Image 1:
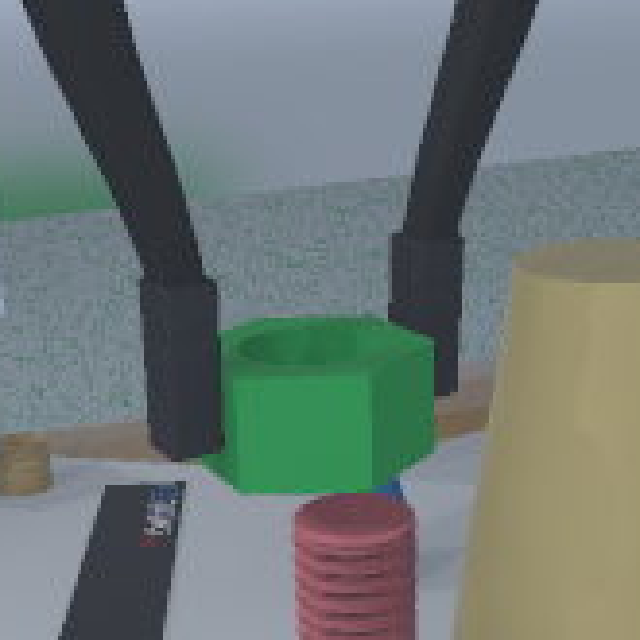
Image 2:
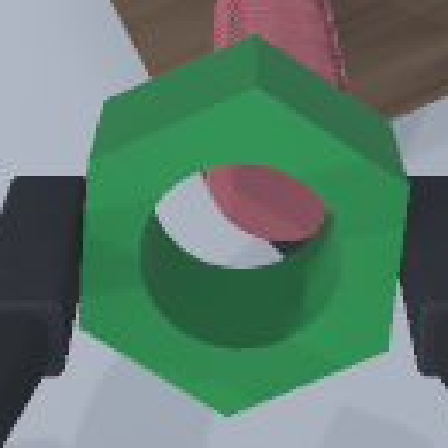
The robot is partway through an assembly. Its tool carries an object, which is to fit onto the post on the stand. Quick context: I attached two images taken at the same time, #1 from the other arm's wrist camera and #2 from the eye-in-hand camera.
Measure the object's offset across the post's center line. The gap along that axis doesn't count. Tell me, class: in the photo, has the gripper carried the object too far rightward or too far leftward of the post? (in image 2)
It has carried it too far leftward.

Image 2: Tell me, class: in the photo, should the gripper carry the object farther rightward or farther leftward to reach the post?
It should carry it farther rightward.

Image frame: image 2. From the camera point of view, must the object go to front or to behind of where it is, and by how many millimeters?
To behind, 3.1 mm
